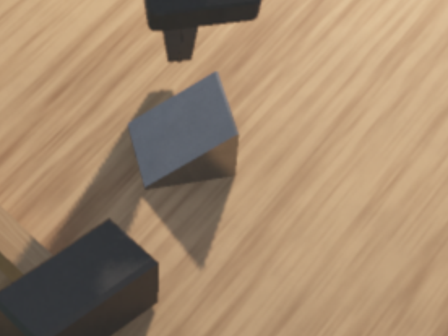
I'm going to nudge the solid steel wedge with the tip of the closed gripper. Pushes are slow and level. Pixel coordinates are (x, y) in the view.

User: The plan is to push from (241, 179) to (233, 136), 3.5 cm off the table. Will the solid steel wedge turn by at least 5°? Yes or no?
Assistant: Yes
